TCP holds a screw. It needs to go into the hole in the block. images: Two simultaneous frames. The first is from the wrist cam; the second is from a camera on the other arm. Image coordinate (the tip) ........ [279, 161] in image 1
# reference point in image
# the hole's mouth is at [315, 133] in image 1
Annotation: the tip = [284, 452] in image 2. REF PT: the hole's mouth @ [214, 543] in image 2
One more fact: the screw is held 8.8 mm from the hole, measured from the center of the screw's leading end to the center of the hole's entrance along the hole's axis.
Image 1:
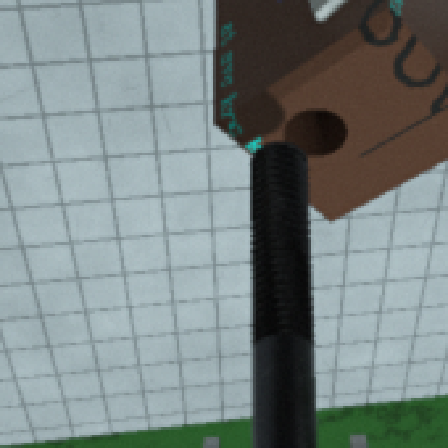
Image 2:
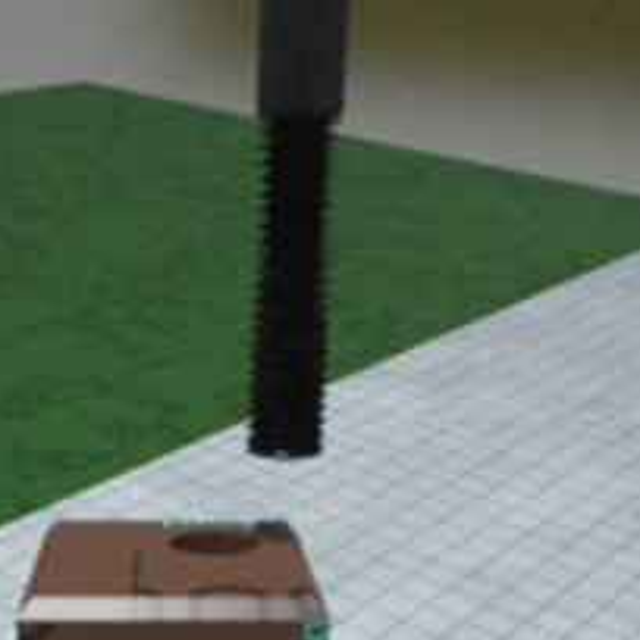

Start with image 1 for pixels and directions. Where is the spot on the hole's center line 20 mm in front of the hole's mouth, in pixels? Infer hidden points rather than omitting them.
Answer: [319, 251]
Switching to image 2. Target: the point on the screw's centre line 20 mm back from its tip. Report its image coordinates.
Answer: [294, 231]
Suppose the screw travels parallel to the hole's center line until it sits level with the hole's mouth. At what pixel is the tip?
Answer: [280, 540]
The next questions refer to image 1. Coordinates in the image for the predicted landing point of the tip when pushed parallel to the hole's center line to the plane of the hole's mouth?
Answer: [278, 109]
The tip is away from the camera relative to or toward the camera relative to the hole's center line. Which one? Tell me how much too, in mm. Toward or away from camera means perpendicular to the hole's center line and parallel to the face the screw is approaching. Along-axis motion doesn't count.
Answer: Toward, 5 mm
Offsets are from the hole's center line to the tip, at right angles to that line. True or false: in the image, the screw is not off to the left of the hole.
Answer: False
